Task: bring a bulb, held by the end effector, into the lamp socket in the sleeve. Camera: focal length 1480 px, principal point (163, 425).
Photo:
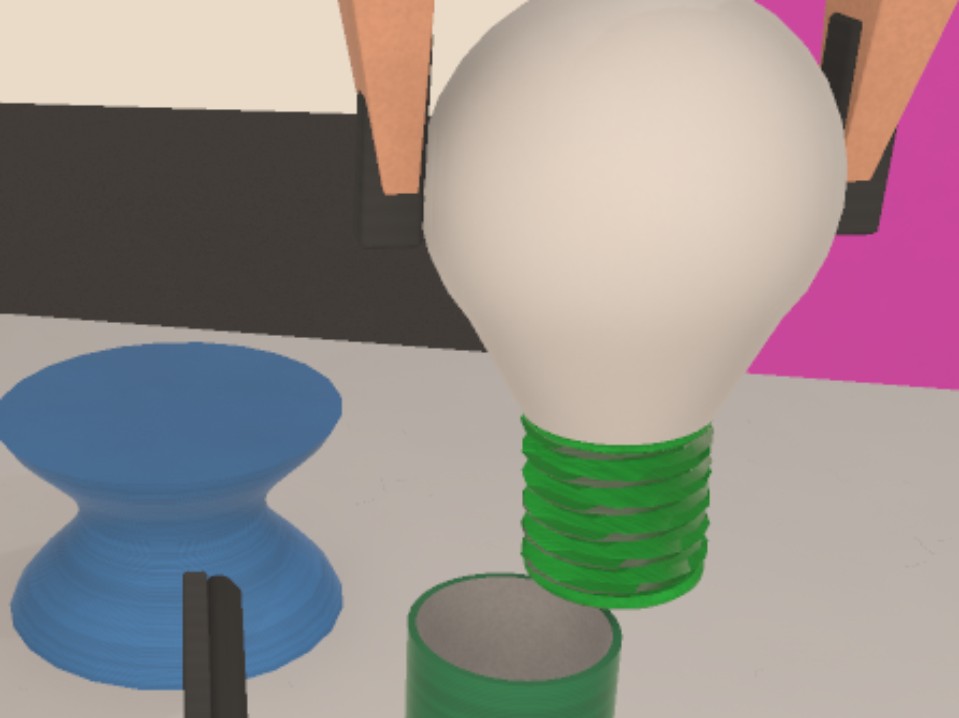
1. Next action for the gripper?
Tilt the bulb's tail end 3° to the right, pivoting on its lower end. Shift the bulb 1.28 cm to the left and 1.40 cm nearer to the camera. Then guide it straight in.
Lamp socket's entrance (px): (513, 625)
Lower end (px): (612, 565)
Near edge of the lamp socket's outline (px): (506, 679)
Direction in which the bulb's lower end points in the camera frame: [0.10, 0.90, 0.43]
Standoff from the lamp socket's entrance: 0.33 cm
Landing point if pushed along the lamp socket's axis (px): (610, 585)
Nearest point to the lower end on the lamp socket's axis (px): (514, 605)
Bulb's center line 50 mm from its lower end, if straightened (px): (643, 232)
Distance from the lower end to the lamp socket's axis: 1.90 cm
